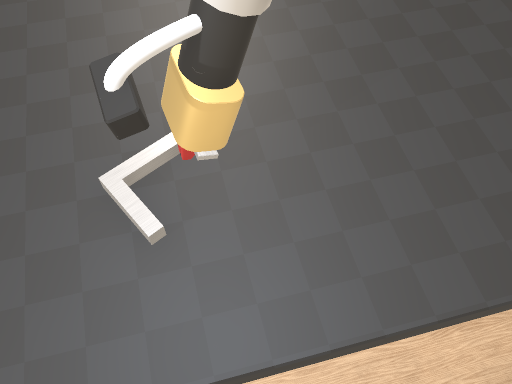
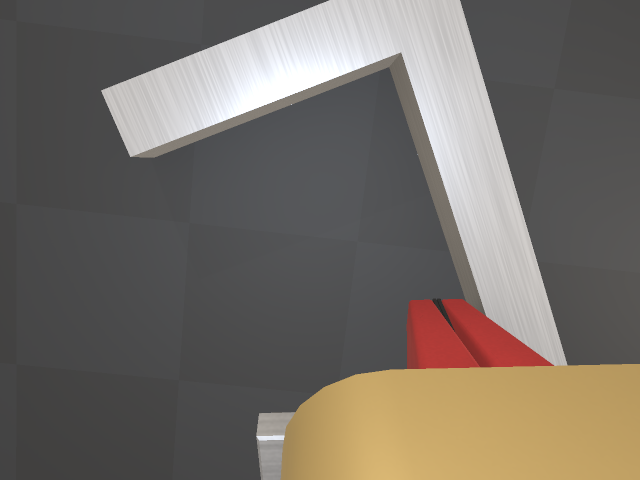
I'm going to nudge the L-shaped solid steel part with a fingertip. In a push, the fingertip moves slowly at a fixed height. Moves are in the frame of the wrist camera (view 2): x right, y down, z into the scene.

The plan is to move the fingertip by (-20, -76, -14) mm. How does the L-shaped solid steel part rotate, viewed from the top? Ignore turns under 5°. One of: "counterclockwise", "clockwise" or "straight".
straight

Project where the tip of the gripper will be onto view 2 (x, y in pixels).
(369, 16)

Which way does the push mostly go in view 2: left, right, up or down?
up

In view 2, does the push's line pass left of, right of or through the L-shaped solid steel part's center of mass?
Through it
